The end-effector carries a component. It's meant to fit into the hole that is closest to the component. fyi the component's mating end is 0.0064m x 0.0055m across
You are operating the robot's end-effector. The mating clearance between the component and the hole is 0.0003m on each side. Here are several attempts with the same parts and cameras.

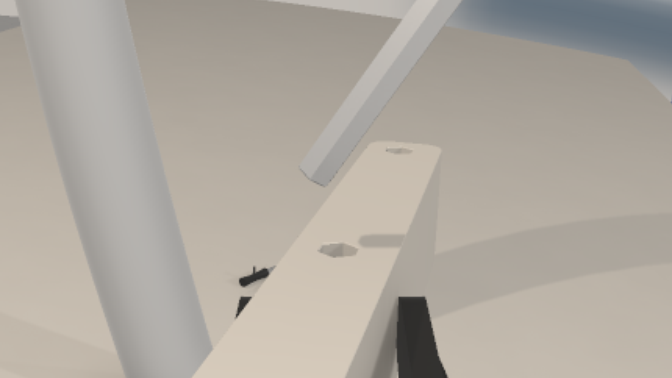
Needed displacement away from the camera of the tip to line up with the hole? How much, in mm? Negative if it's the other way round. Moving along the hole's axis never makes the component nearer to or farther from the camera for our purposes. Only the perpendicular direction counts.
-0.8

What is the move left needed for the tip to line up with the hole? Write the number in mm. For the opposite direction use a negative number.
-4.4

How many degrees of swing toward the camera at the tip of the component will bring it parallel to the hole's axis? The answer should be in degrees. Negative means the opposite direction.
6
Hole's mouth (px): (338, 249)
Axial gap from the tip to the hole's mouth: 12.5 mm

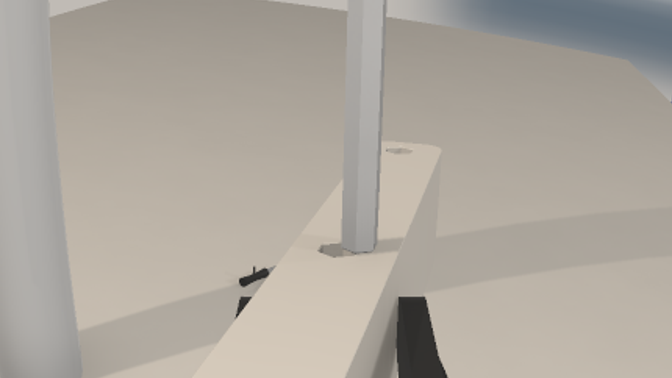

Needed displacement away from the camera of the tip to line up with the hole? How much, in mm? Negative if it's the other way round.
-0.6

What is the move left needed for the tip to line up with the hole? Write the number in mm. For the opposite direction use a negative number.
3.4

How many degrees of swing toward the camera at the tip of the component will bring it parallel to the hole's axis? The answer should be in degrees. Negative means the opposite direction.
0
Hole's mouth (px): (338, 249)
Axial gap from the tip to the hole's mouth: 0.1 mm

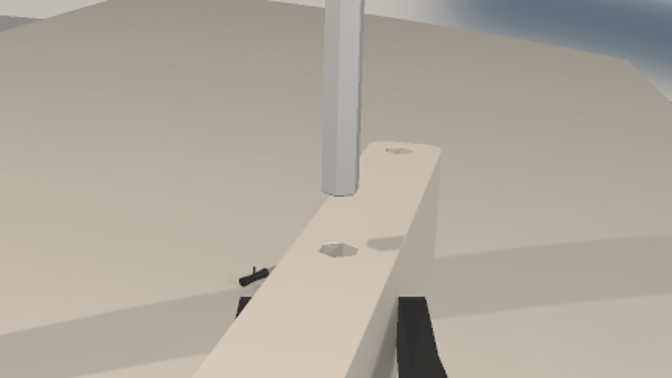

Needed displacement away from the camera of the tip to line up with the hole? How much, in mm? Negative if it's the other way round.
-0.1

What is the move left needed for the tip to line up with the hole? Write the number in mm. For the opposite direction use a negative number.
0.0

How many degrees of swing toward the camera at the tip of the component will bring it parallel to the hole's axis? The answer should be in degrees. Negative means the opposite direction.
0
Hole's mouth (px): (338, 249)
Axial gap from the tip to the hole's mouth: 10.1 mm

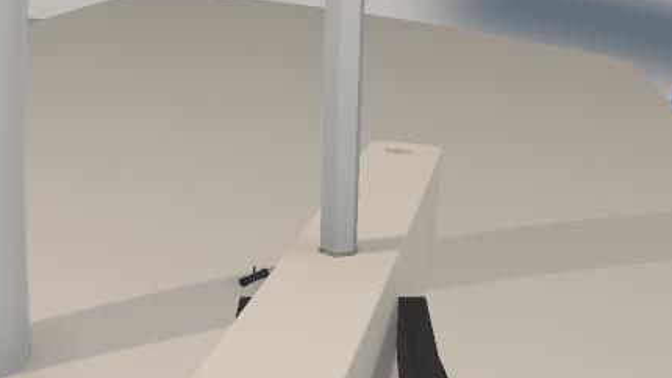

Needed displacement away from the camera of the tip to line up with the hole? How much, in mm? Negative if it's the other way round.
0.0

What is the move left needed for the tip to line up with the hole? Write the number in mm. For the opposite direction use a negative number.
0.0

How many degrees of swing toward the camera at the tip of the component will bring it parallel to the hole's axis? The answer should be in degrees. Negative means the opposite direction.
0
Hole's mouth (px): (338, 249)
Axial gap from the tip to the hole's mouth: 0.1 mm
